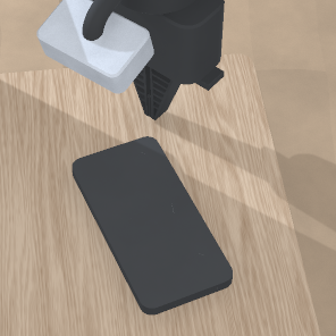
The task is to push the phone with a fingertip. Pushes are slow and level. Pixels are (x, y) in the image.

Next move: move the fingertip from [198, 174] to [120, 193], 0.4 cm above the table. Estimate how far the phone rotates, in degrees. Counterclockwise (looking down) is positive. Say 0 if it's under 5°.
34
